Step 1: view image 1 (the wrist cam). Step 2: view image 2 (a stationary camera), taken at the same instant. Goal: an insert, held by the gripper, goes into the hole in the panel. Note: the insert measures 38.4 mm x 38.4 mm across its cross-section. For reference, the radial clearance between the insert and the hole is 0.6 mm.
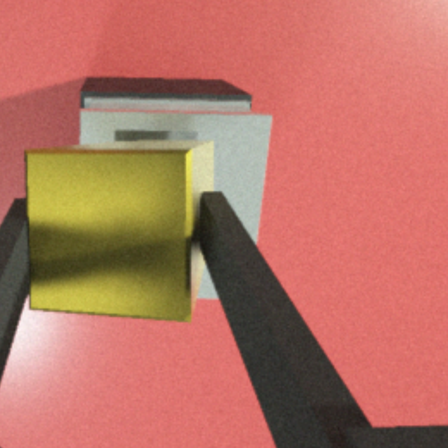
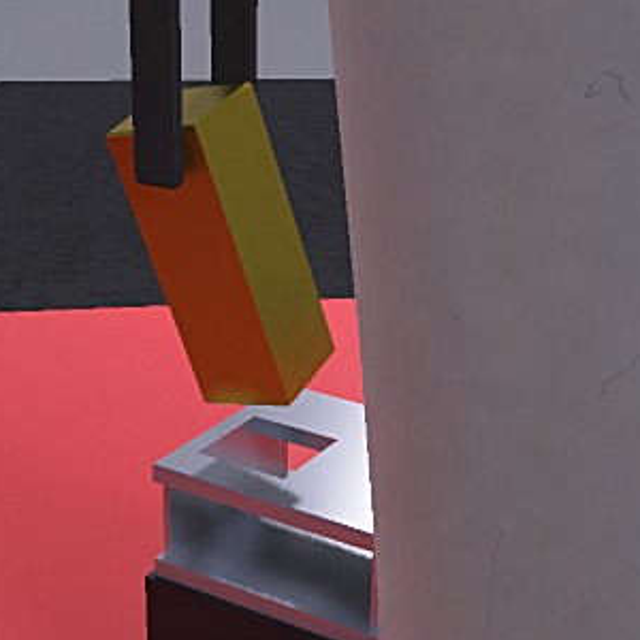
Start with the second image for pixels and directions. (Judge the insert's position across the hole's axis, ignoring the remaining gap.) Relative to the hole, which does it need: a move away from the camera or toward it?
toward

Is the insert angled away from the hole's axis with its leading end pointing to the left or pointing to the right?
Right

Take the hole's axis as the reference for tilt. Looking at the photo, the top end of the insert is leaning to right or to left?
left

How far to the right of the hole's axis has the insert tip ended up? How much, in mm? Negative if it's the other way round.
1.0

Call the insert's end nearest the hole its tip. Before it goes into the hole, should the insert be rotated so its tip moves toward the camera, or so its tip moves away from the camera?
It should be rotated so its tip moves toward the camera.
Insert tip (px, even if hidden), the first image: (168, 184)
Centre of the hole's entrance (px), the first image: (154, 170)
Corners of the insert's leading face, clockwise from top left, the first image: (128, 143), (211, 143), (210, 226), (128, 224)
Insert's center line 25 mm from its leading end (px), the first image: (160, 191)
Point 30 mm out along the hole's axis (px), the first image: (159, 190)
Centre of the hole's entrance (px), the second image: (268, 446)
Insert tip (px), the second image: (271, 378)
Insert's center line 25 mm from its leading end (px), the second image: (252, 323)
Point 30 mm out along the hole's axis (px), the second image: (269, 375)
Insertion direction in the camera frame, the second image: [-0.03, 0.93, 0.37]
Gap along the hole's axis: 26.8 mm
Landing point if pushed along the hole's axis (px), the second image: (271, 441)
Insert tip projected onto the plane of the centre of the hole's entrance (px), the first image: (162, 167)
